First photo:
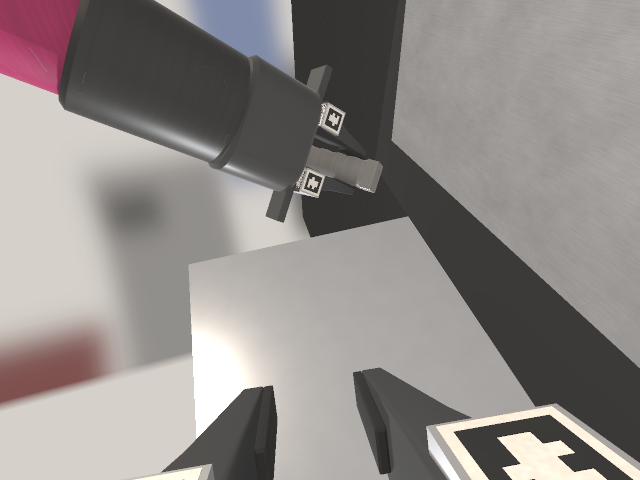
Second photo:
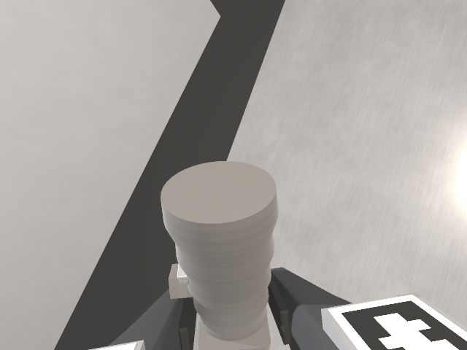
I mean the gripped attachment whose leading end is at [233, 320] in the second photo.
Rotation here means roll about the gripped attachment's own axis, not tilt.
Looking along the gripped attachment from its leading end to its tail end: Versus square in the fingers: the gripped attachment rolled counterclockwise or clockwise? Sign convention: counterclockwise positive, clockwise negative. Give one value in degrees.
+4
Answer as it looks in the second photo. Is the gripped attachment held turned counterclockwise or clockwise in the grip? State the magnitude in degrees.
clockwise, 4°
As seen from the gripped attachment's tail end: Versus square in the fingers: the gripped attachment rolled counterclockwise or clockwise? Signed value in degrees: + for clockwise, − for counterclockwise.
+4
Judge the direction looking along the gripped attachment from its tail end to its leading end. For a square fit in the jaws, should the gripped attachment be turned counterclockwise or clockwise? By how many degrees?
counterclockwise, 4°
